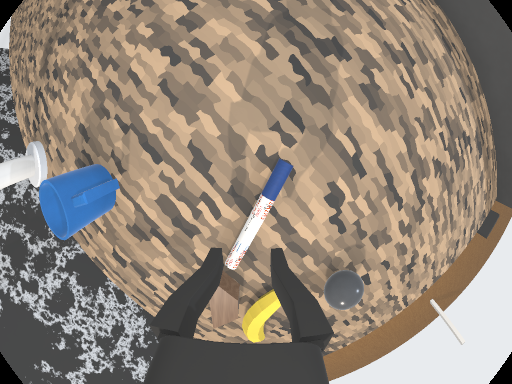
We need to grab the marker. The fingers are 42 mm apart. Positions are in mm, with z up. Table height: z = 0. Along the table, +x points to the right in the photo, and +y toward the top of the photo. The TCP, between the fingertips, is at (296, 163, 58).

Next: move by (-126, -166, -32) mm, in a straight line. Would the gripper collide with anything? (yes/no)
no

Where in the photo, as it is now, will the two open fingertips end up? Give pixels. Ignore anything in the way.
(163, 316) and (185, 320)

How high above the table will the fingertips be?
26 mm
